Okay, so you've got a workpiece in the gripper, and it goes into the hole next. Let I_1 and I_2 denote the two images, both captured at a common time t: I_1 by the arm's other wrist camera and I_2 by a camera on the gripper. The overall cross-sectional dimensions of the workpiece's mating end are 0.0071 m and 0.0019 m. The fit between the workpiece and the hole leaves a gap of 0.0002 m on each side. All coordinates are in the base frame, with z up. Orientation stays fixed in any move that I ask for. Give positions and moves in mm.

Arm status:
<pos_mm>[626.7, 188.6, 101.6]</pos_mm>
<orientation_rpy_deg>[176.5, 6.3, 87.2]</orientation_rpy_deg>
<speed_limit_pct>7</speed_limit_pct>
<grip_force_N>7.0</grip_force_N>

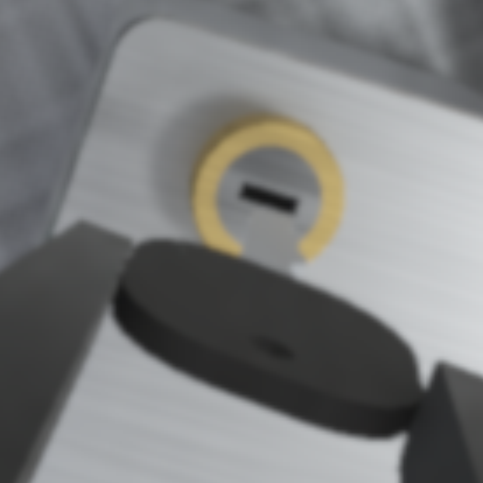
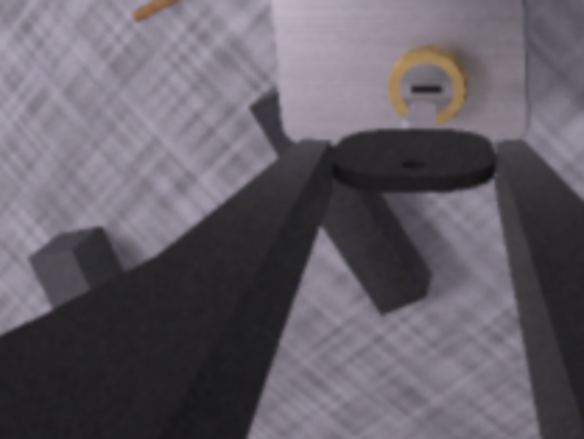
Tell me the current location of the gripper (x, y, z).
[626.7, 188.6, 101.6]
